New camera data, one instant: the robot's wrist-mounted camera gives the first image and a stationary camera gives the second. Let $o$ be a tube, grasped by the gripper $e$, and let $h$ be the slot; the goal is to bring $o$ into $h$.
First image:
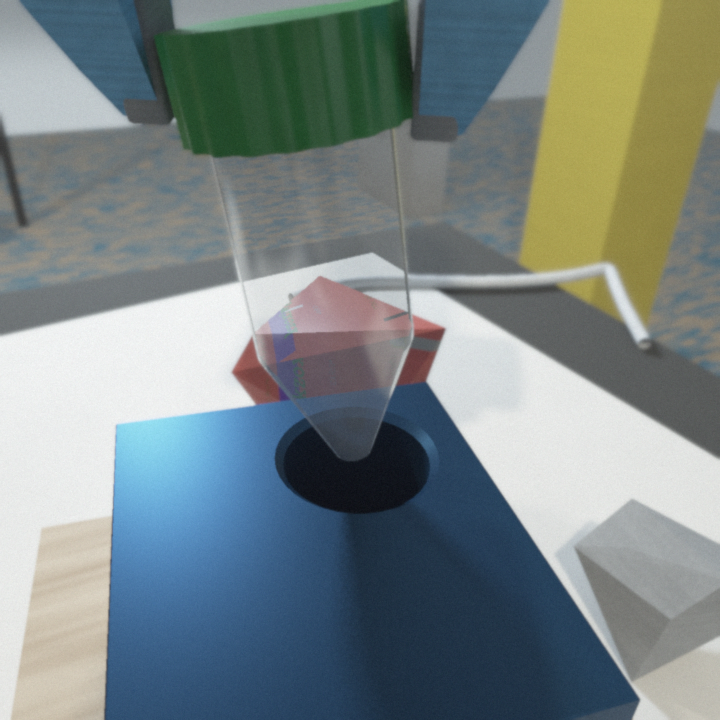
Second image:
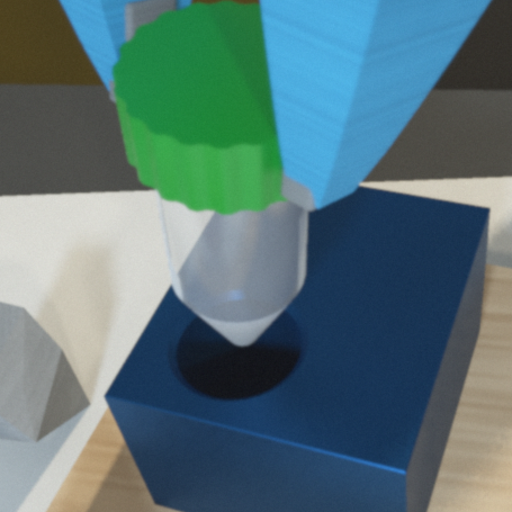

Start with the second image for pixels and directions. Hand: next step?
Tilt the tube's upper end 5° left and 7° away from the camera, pivoting on its lower end. Shift the tube 1.6 mm left. Then push it straight in.
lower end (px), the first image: (353, 449)
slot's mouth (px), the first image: (357, 454)
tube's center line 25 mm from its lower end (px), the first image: (335, 340)
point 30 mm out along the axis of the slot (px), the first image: (362, 324)
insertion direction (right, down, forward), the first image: [-0.03, 0.85, 0.52]
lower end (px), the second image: (242, 332)
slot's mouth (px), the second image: (238, 342)
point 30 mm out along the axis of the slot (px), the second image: (215, 253)
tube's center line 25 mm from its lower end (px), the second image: (238, 267)
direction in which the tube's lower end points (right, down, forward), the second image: [-0.05, 0.57, 0.82]
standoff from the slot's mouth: 2.5 mm
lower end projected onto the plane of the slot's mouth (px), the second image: (244, 339)
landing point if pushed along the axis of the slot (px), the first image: (353, 459)
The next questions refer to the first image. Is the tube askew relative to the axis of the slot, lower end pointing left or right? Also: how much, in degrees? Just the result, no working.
9° right
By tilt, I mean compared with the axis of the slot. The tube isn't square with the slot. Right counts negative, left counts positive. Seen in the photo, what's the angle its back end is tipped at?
9°
